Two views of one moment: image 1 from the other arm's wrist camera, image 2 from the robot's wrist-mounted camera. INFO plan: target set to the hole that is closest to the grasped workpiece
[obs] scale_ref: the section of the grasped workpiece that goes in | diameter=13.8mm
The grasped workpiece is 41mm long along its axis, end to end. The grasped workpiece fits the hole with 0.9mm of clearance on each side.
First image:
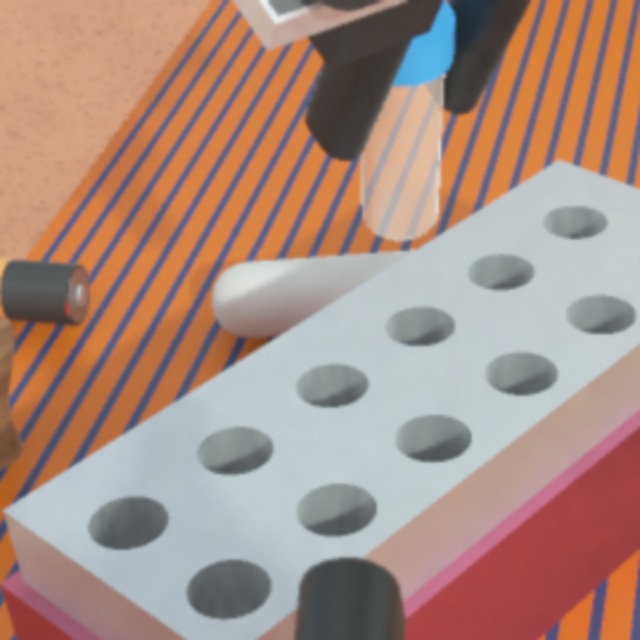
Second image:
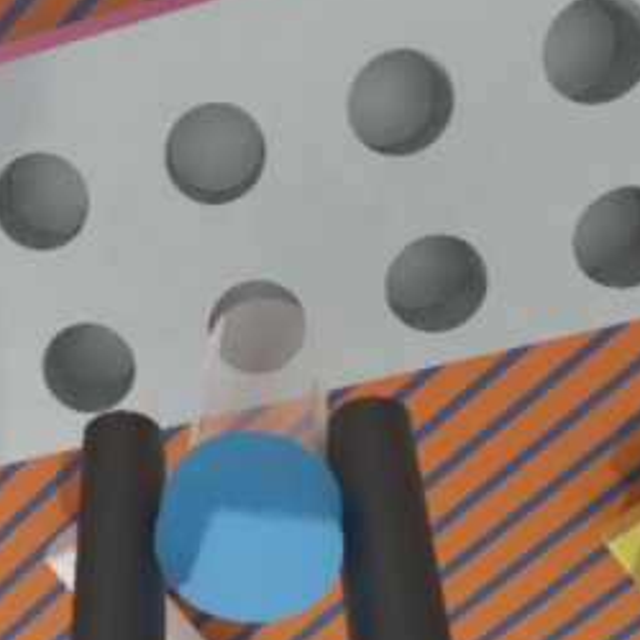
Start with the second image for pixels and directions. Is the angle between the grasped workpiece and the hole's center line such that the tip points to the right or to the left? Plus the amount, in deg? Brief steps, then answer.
Tip at [267, 347]
30 mm back along its center line: [253, 481]
If it were straight, that would be at [279, 427]
The difference has a component of 22.0 px to the left
At about 10.53 px/mm, that's 22.0 / 10.53 = 2.1 mm
Its rear end leans asin(2.1 / 30) = 4° that way, so its tip points to the right
=> Right, 4 degrees
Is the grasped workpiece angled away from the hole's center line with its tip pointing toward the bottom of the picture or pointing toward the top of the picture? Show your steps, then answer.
Tip at [267, 347]
30 mm back along its center line: [253, 481]
If it were straight, that would be at [279, 427]
The difference has a component of 57.0 px toward the bottom of the picture
At about 9.79 px/mm, that's 57.0 / 9.79 = 5.8 mm
Its rear end leans asin(5.8 / 30) = 11° that way, so its tip points toward the top of the picture
=> Up
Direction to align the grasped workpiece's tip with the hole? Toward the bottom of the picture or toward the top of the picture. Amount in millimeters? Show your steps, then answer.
Tip at [267, 347], hole at [257, 327]
Gap along the axis ≈ 46.1 mm
Pushed straight in, it lands at [256, 273]
Its miss has a component of 54.3 px toward the top of the picture
Scale that way ≈ 6.18 px/mm
Offset = 54.3 / 6.18 = 8.8 mm
=> Down, 8.8 mm
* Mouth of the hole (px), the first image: [433, 438]
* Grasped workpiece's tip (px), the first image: [399, 217]
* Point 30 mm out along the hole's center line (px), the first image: [430, 312]
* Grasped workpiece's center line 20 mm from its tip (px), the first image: [401, 127]
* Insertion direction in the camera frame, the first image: [0.06, 0.73, 0.68]
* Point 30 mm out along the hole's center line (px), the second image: [263, 380]
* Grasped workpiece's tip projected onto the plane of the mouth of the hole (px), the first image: [407, 417]
